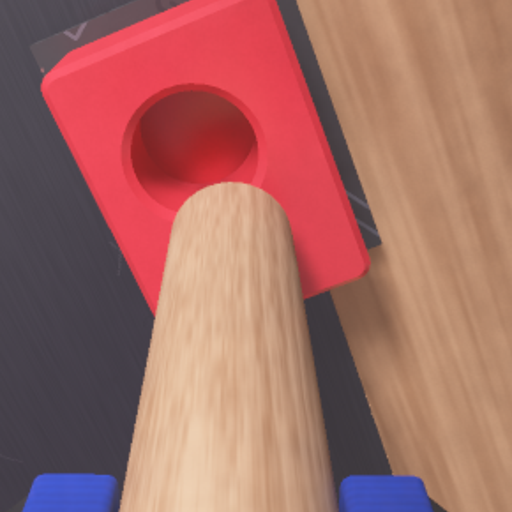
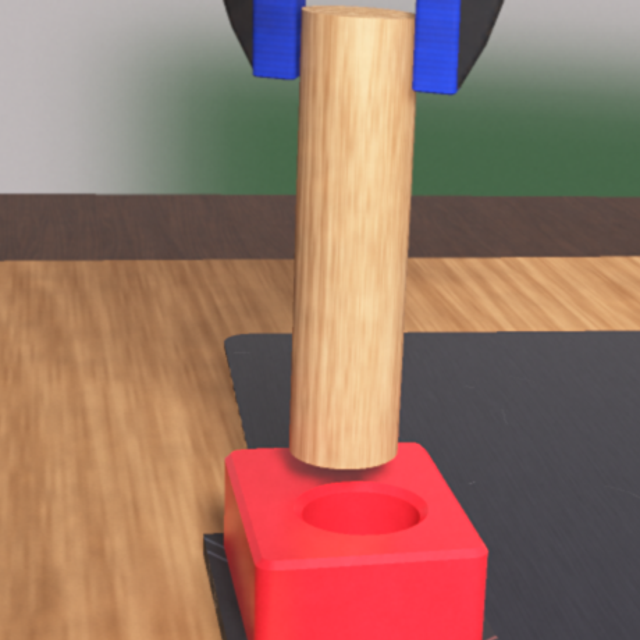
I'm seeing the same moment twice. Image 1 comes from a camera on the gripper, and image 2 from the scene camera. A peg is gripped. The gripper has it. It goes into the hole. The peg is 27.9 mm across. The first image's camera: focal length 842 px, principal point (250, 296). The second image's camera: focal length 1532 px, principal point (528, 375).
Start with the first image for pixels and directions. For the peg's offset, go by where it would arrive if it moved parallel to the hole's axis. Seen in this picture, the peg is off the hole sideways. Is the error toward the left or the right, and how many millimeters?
Toward the right, 9 mm

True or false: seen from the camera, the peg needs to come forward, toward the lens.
True

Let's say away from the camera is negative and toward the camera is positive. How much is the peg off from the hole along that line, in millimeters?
-17 mm

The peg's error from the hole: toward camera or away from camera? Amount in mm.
Away from camera, 17 mm.
